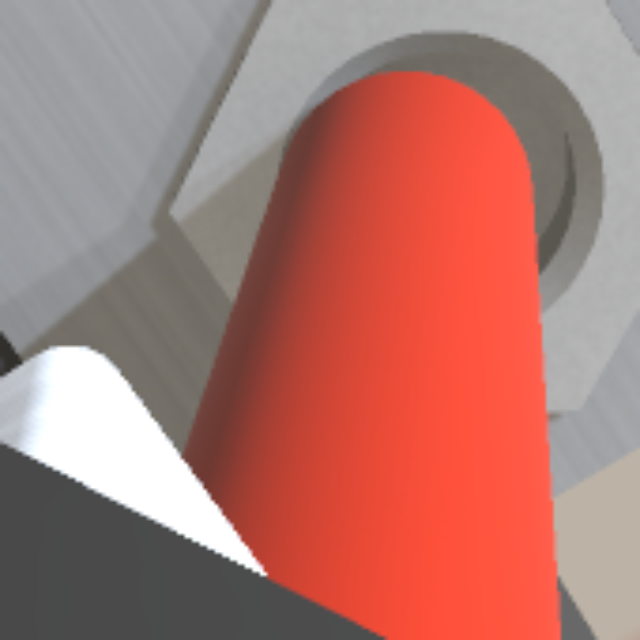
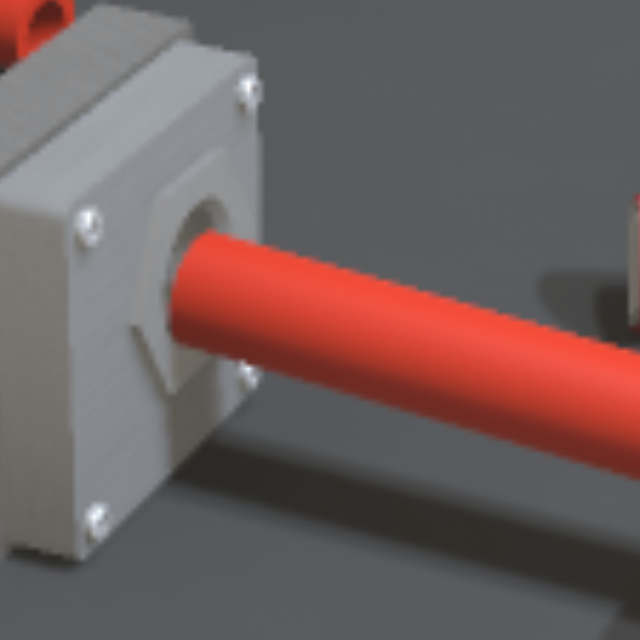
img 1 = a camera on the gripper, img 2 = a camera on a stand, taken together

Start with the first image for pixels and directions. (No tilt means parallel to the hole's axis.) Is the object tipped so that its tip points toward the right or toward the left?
Its tip points toward the right.
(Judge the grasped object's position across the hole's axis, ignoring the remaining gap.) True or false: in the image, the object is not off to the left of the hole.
False
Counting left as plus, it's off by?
2.7 mm
